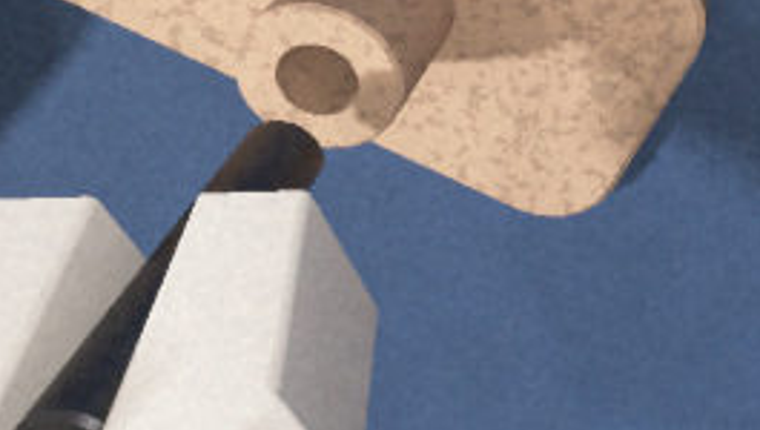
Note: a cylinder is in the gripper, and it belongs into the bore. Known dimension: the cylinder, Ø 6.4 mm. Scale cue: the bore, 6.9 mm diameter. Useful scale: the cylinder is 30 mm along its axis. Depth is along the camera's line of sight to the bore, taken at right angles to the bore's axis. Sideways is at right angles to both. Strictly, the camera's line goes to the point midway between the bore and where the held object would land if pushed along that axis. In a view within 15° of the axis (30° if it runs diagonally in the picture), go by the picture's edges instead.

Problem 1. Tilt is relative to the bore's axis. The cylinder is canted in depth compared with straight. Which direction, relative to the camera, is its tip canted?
Away from the camera
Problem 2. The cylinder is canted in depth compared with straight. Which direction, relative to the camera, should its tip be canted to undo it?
Toward the camera
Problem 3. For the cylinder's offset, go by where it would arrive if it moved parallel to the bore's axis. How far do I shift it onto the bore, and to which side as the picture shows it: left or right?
1.4 mm to the left
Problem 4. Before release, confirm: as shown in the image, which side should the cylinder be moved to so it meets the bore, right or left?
Left
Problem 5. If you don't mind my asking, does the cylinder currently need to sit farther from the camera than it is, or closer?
closer
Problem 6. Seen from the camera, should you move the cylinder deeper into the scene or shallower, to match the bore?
Shallower
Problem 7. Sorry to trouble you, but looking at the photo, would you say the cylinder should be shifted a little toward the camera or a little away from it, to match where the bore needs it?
toward
